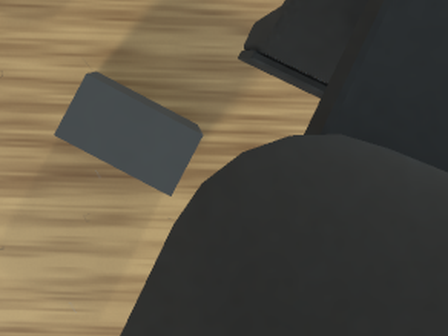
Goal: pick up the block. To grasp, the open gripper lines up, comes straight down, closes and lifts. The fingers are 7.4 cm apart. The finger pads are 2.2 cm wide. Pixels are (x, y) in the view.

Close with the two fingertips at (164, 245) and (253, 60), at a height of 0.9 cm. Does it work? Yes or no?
Yes
